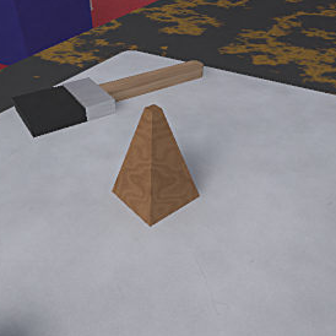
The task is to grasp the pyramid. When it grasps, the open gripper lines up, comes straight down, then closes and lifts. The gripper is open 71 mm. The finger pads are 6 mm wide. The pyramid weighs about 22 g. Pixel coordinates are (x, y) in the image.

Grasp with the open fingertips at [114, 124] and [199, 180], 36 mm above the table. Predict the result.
It's held firmly, and lifts cleanly.
